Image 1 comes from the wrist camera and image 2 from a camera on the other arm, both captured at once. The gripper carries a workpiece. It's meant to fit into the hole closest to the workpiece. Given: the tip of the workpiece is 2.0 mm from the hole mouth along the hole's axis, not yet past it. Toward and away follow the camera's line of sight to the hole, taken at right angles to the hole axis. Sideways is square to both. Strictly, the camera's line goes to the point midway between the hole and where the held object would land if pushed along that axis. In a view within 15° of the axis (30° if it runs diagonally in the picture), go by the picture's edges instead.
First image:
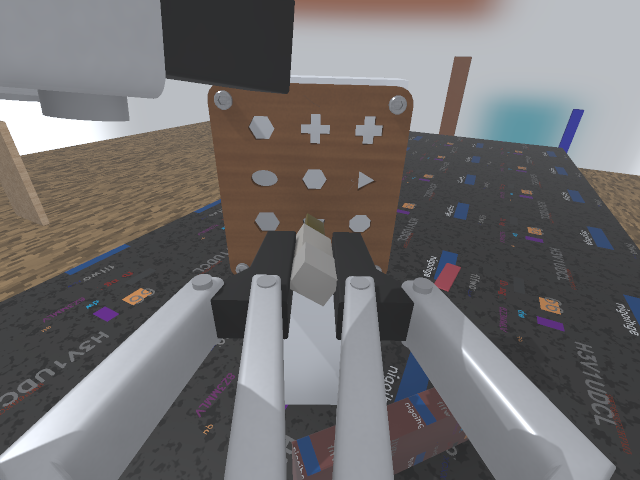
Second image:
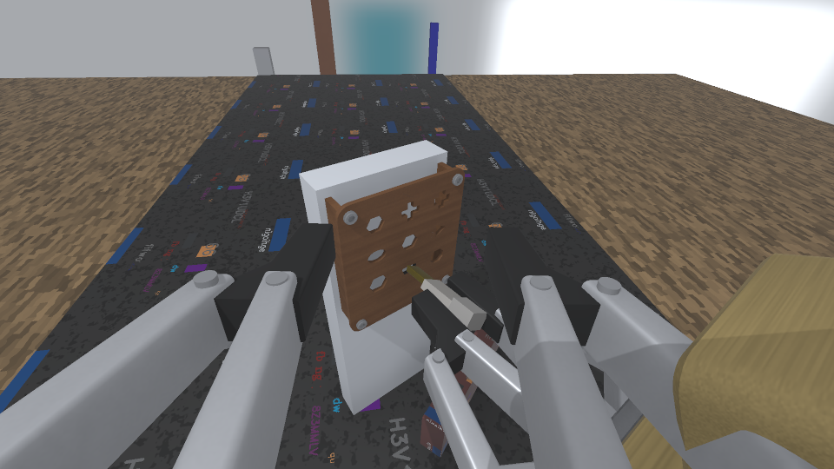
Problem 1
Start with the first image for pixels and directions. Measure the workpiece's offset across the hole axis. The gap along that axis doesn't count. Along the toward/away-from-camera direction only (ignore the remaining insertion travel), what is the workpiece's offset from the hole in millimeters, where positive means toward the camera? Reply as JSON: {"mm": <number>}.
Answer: {"mm": 2.1}
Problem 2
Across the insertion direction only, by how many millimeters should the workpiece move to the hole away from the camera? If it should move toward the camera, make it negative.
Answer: +2.1 mm
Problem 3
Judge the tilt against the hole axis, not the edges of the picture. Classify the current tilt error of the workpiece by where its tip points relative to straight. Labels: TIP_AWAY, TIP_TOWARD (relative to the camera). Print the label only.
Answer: TIP_AWAY
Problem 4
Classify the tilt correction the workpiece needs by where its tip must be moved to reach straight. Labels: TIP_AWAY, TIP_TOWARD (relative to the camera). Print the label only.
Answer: TIP_TOWARD
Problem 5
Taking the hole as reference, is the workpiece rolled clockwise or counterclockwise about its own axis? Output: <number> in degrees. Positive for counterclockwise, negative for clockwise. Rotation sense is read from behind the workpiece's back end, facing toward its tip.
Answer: -32
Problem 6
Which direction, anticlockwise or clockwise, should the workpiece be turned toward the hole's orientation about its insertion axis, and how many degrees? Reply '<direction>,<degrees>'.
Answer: anticlockwise,32
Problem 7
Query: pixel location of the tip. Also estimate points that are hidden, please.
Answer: [313, 221]
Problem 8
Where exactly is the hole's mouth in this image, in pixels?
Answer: [313, 223]
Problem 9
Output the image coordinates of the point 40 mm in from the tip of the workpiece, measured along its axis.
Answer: [314, 271]
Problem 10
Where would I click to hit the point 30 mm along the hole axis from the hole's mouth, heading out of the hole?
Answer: [312, 265]
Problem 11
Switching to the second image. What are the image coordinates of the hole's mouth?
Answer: [409, 269]
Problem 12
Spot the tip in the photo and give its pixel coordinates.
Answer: [411, 268]
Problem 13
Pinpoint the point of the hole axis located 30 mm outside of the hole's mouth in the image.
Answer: [446, 305]
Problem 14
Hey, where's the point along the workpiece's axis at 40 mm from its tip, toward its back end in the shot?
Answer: [465, 312]
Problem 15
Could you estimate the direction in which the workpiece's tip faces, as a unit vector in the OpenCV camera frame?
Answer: [-0.61, -0.42, 0.68]
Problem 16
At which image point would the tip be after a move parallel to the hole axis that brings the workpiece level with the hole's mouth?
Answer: [409, 266]
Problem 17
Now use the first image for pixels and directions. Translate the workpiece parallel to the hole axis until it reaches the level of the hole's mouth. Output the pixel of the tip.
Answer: [313, 219]
